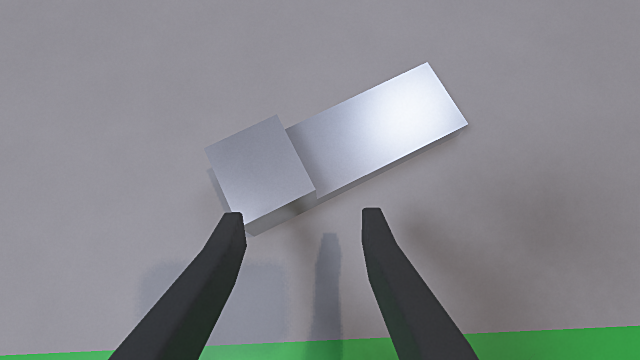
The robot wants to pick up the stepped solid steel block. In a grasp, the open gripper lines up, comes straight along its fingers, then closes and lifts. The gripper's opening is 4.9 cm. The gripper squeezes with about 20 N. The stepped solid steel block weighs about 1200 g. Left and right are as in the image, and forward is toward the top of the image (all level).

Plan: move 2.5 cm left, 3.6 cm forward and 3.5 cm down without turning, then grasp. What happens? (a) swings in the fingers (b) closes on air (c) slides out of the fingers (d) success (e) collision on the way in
e

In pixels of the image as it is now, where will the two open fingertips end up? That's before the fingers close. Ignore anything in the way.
(215, 171) and (306, 168)

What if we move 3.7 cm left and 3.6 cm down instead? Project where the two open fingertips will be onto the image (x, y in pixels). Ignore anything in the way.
(187, 240) and (282, 236)
